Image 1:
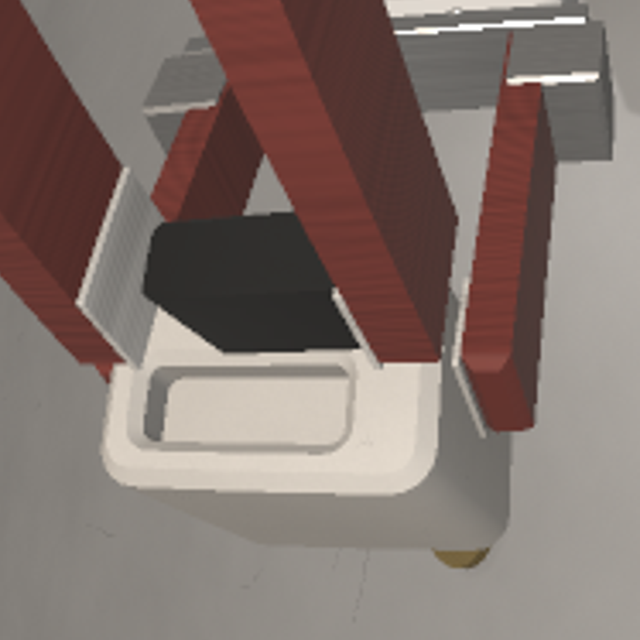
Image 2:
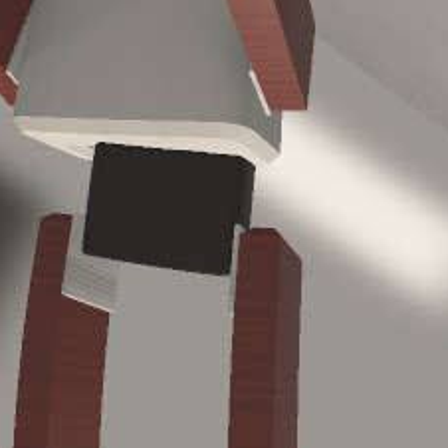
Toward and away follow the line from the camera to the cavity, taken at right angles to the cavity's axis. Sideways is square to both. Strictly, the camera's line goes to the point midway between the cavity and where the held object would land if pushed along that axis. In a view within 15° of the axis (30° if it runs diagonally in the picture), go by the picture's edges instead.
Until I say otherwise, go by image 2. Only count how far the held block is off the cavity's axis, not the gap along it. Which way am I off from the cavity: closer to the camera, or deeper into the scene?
Closer to the camera.
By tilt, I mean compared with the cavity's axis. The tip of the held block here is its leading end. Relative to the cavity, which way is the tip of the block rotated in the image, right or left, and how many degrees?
Right, 3 degrees
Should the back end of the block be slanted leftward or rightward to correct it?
It should be slanted rightward.
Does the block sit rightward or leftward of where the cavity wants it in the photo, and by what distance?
Rightward, 6.6 mm
